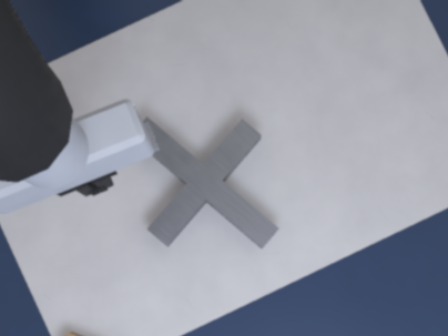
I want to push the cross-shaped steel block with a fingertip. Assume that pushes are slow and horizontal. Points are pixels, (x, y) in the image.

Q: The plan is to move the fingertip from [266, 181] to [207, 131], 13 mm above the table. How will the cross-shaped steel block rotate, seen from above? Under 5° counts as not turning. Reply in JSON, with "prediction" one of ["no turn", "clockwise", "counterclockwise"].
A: {"prediction": "counterclockwise"}
